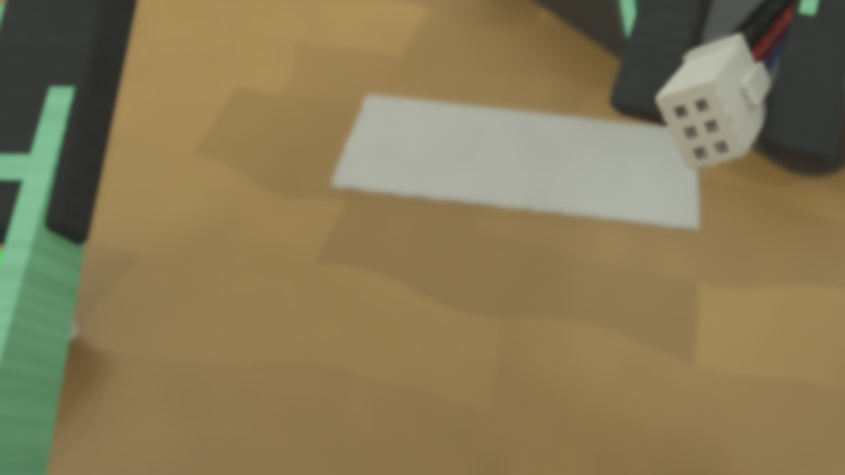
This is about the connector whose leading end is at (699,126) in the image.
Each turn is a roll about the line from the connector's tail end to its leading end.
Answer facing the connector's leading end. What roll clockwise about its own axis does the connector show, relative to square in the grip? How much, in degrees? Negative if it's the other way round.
-31
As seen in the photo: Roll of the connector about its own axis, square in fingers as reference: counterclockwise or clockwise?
Counterclockwise
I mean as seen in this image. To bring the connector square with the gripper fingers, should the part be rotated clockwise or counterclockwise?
Clockwise
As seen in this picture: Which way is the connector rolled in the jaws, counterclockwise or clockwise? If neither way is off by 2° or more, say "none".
Counterclockwise
